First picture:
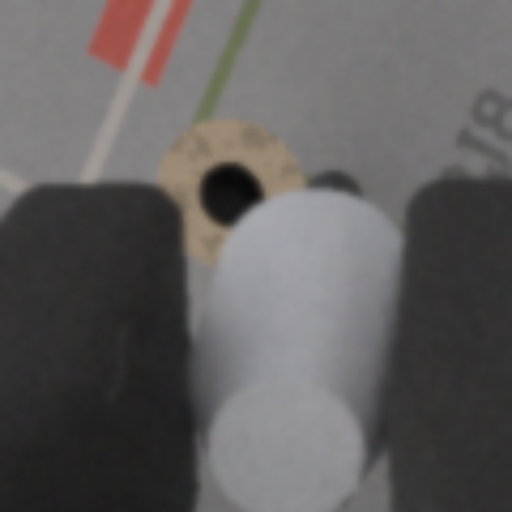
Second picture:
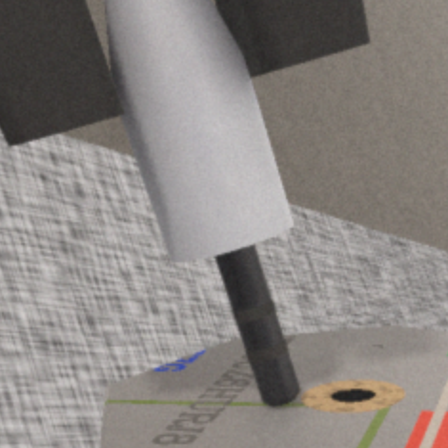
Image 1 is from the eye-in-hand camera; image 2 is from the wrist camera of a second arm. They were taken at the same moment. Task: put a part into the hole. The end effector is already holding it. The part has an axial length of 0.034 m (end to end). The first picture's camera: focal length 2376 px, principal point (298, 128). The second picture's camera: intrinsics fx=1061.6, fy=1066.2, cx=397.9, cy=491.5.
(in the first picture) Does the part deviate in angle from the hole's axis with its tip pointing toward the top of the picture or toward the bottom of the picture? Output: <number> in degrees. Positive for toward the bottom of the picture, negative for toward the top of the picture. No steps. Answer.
-3

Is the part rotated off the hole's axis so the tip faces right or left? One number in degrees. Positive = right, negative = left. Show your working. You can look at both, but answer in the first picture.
Tip at (333, 196)
30 mm back along its center line: (293, 412)
If it were straight, that would be at (152, 369)
The difference has a component of 135.7 px right
At about 21.14 px/mm, that's 135.7 / 21.14 = 6.4 mm
Its tail end leans asin(6.4 / 30) = 12° that way, so its tip points left
So: -12
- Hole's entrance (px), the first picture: (231, 195)
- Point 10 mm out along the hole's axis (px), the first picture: (173, 243)
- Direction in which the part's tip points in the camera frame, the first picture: [0.07, -0.30, 0.95]
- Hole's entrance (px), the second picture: (353, 395)
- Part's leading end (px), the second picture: (283, 401)
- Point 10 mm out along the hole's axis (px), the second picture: (347, 282)
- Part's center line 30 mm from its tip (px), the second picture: (165, 34)
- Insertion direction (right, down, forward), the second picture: [0.04, 0.92, 0.39]
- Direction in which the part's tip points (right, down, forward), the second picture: [0.26, 0.89, 0.38]
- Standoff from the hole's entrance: 0.4 mm
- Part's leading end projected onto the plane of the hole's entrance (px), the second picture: (283, 405)
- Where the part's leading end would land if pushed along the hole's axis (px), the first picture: (335, 195)

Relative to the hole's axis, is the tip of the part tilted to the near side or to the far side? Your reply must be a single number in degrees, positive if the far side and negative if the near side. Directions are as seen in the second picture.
-1

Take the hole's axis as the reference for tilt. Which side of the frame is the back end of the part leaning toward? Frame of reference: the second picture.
Left
